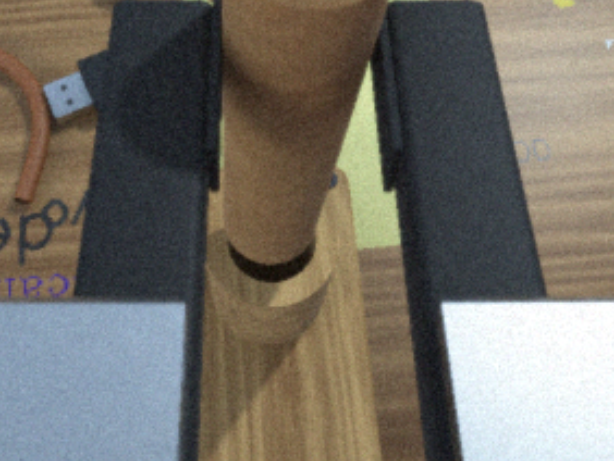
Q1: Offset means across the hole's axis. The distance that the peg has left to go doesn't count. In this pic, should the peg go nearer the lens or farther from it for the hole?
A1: Nearer

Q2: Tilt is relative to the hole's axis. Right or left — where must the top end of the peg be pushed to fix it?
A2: It must be pushed to the left.
